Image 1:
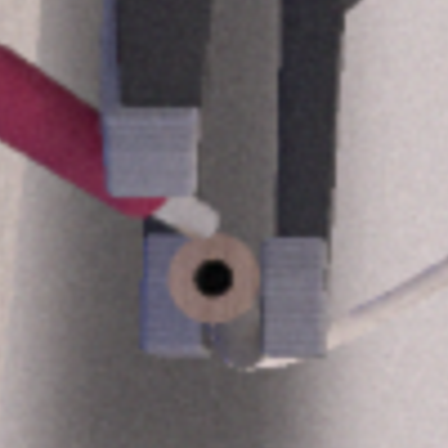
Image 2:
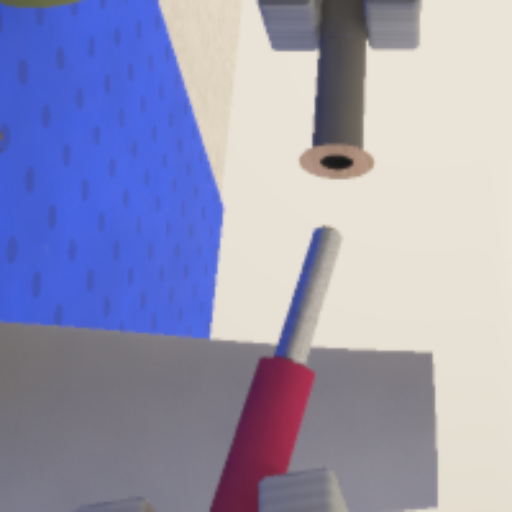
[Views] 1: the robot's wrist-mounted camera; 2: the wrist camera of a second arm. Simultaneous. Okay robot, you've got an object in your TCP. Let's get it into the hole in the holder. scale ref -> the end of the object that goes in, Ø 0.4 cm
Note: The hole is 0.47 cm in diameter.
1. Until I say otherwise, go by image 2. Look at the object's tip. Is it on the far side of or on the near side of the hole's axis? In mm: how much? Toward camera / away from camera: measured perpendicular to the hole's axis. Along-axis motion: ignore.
near side, 3 mm

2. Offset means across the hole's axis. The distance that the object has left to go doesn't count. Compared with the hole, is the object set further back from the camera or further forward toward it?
Further forward

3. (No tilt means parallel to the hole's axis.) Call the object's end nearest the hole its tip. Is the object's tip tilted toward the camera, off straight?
Yes.

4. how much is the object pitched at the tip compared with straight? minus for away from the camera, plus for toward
+3°

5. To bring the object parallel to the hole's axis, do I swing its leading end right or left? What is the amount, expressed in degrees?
left, 14°

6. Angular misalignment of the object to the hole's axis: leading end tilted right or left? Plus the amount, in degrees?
right, 14°
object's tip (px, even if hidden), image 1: (202, 223)
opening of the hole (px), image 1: (213, 278)
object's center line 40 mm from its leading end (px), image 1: (45, 122)
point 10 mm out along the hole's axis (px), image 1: (204, 257)
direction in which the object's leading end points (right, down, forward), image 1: [0.35, 0.27, 0.90]
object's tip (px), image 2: (329, 230)
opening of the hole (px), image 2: (336, 162)
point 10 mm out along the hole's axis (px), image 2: (333, 228)
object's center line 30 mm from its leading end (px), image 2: (255, 470)
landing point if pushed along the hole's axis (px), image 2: (334, 150)
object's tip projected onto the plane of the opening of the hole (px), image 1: (213, 249)

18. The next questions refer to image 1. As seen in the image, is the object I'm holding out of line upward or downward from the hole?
upward
